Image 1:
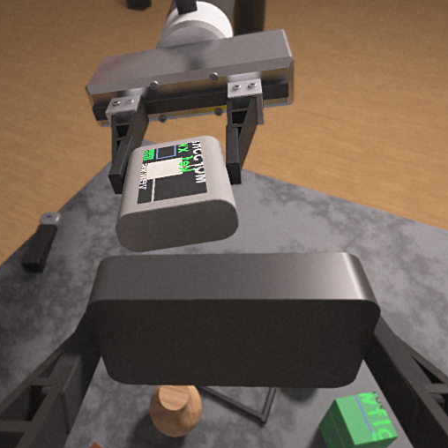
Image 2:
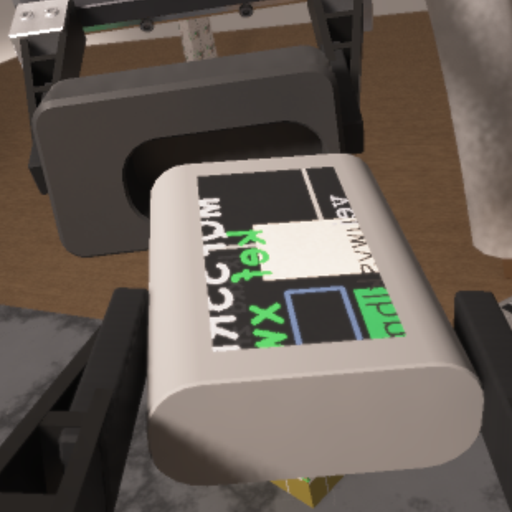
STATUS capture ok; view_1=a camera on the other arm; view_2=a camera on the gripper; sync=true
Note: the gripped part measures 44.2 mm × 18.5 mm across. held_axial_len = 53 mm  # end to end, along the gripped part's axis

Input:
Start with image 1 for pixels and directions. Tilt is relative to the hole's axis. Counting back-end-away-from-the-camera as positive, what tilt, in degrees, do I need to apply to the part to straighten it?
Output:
-6 degrees
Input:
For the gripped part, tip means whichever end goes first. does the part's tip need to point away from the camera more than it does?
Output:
yes
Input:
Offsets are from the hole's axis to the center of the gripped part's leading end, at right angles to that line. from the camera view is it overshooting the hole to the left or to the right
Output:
to the left
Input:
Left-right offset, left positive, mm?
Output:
9 mm
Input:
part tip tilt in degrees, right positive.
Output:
4
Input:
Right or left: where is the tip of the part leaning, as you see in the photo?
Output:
right
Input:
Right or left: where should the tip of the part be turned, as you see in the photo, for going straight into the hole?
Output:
left
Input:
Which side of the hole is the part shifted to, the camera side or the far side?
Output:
The camera side, 7 mm.
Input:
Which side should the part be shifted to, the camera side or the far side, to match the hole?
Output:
The far side, 7 mm.
